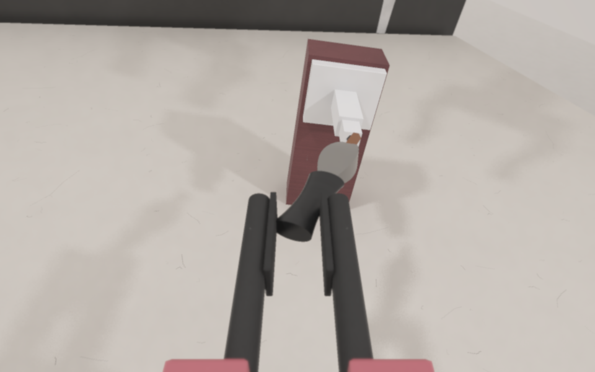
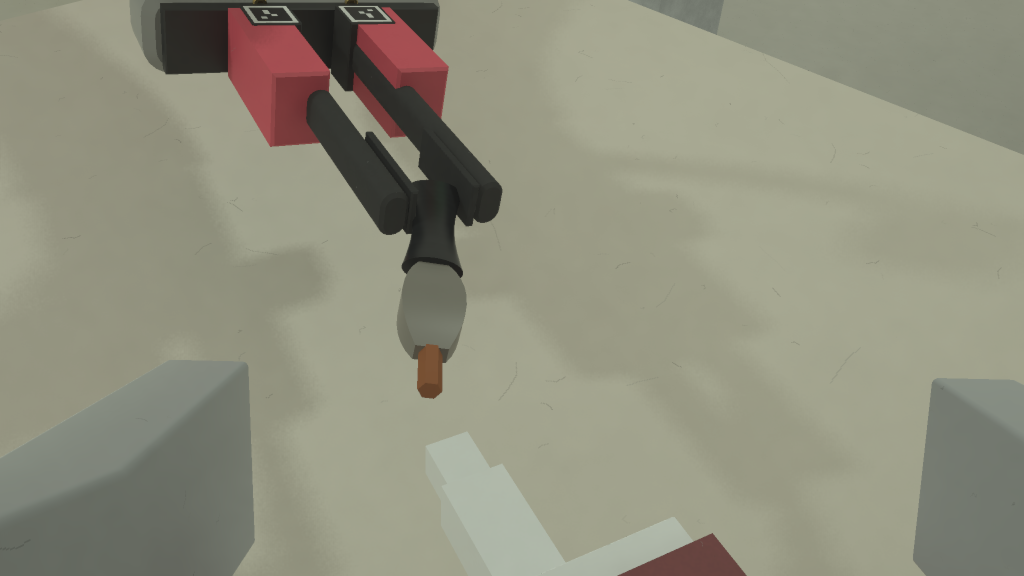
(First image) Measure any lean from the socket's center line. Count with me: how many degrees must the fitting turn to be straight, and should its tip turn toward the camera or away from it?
11 degrees, toward the camera.
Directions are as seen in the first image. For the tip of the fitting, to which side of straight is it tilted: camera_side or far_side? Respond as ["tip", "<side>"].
["tip", "far_side"]
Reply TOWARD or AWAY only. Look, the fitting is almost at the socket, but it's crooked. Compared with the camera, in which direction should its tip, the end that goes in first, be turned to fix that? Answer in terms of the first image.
TOWARD
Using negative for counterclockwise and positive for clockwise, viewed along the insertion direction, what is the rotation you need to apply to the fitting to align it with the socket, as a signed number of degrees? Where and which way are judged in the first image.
+9°
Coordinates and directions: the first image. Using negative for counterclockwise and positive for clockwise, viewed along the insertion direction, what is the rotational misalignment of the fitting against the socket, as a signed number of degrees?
-9°
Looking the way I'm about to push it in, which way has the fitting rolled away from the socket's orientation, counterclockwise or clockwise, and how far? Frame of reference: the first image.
Counterclockwise, 9°.
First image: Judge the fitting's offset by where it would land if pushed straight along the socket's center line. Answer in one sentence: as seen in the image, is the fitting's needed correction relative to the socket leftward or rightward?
Its needed correction is leftward.
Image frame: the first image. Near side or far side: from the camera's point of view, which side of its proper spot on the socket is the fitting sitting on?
Near side
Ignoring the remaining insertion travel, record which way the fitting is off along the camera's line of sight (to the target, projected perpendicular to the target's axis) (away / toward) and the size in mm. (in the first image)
Toward, 8 mm
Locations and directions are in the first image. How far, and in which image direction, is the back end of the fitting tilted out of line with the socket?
22° to the left
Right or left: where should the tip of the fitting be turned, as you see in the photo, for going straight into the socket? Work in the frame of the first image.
left
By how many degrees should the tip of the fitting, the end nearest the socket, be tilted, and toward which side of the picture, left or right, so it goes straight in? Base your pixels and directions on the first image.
22° to the left
